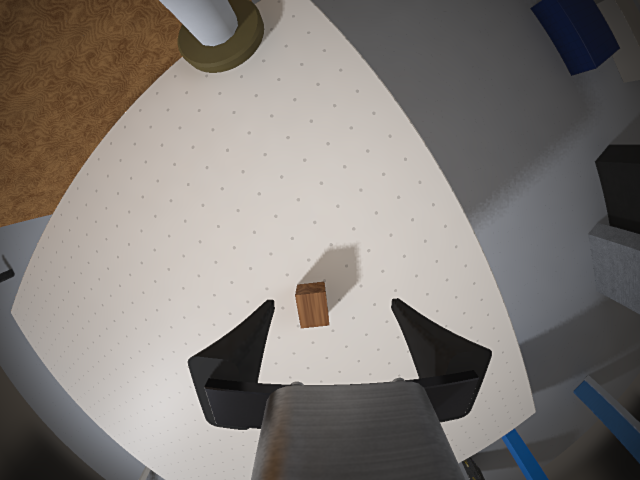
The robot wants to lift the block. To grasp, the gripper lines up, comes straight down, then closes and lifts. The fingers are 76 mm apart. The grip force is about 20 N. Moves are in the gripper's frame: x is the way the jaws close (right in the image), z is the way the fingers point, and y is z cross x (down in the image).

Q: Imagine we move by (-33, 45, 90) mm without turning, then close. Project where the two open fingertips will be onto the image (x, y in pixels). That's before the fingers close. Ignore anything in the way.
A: (257, 305) and (333, 305)

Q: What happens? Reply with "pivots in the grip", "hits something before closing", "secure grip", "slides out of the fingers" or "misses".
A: secure grip

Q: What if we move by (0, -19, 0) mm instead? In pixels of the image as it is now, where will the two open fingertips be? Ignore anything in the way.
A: (272, 277) and (393, 276)

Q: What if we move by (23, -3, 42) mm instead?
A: (312, 278) and (406, 276)
